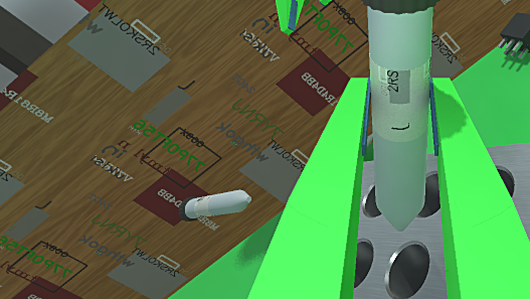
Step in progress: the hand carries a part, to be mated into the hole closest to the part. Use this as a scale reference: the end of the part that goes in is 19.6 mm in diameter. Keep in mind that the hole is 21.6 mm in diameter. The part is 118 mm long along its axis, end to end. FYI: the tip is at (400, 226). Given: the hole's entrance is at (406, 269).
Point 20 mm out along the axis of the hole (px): (376, 246)
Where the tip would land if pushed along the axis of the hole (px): (423, 244)
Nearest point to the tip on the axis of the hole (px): (382, 250)

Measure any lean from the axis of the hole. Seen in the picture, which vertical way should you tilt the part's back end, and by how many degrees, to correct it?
Down, 25.9°

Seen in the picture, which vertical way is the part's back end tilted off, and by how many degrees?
Up, 25.9°

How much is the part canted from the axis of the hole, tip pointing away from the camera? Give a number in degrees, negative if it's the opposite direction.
28.6

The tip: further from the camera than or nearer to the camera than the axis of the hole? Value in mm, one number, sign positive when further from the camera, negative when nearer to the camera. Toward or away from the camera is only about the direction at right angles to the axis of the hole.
-0.9
